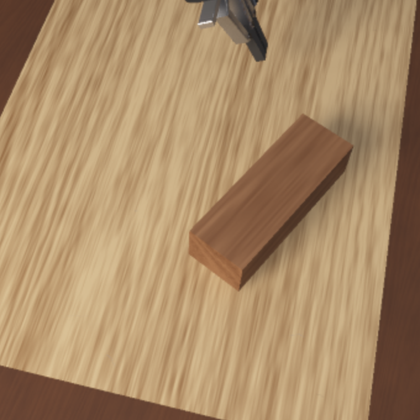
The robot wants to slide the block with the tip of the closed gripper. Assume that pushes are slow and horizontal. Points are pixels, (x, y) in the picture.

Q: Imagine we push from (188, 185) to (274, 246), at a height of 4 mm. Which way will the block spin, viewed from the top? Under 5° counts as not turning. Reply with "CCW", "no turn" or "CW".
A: CCW
